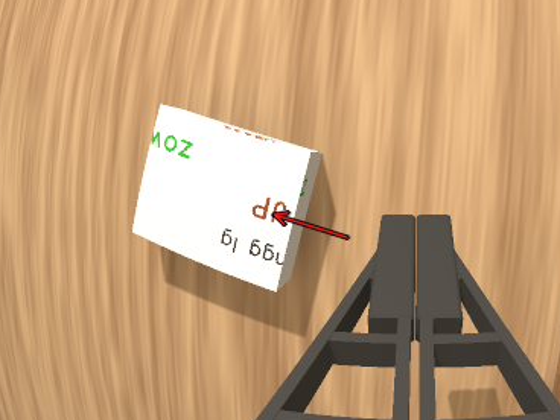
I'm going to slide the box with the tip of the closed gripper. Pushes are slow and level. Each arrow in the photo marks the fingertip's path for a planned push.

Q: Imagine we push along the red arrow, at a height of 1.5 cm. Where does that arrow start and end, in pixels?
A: From [347, 237] to [274, 214]

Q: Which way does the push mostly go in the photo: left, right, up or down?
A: left

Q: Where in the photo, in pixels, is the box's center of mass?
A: [223, 194]

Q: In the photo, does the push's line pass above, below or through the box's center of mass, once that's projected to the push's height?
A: Through it

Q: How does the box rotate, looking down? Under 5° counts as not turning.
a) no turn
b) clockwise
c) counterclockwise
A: a
